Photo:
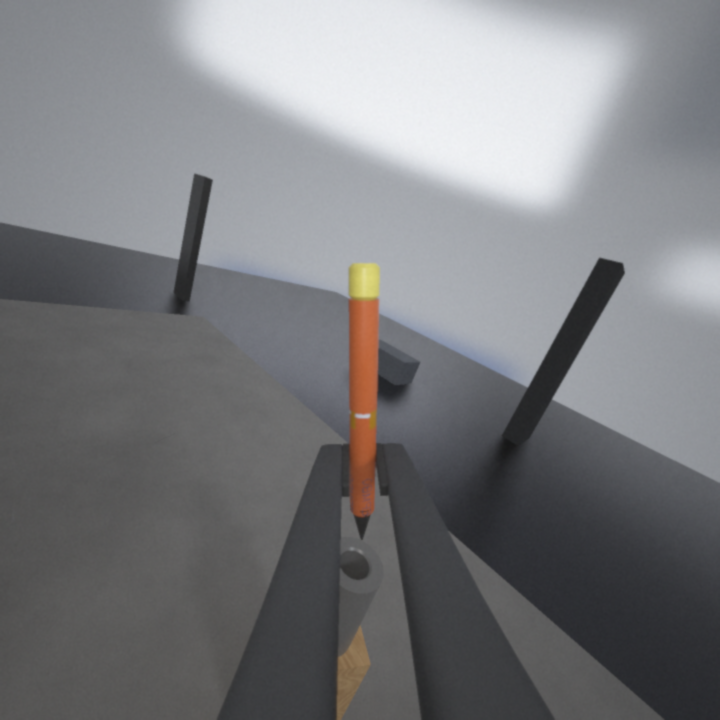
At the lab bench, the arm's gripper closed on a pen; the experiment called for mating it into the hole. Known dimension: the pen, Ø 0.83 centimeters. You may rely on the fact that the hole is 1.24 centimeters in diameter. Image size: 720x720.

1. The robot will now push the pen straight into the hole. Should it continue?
No. Swing the pen's tail end 17.8° right and 6.8° farther from the camera, pivoting on its leading end. Shift the pen 9 mm farther from the camera. Then push it straight in.
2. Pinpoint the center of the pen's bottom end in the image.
(361,539)
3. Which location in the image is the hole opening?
(355,563)
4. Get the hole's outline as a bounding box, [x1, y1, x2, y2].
[340, 548, 370, 578]
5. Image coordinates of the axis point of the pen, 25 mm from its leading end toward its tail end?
(362,478)
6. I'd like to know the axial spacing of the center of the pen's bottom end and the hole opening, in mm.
20
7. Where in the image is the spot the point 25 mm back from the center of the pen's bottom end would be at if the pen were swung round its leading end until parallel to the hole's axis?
(387,482)
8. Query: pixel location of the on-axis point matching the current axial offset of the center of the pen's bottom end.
(372,523)
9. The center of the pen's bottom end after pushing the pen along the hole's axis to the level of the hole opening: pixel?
(343,580)
